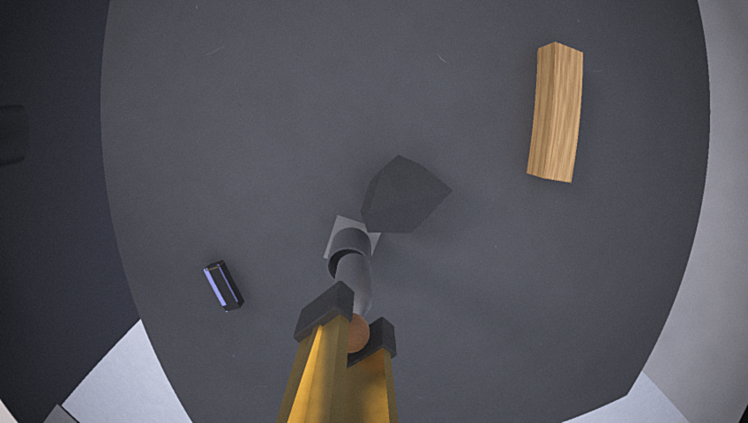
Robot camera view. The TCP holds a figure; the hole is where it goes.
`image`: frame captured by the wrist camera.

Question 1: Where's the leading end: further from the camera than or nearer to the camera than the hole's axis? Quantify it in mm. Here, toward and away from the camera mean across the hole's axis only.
nearer, 4.0 mm
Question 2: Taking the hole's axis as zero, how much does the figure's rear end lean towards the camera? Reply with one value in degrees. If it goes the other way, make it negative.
0
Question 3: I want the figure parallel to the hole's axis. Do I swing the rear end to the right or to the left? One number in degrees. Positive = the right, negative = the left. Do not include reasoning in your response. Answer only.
0
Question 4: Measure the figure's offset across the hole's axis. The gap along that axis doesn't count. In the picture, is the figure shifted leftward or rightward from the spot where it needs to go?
It's shifted rightward.
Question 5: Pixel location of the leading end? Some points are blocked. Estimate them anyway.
(354, 267)
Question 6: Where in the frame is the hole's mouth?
(348, 267)
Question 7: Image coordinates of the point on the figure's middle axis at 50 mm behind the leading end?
(349, 326)
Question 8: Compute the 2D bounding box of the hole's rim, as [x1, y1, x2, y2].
[328, 249, 368, 284]
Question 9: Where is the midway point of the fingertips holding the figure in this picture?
(348, 319)
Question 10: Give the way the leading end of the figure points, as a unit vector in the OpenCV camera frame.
[-0.01, -0.33, 0.95]
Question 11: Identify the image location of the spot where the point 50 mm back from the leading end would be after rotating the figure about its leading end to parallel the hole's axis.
(348, 326)
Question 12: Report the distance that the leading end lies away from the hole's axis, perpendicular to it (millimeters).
5.3 mm
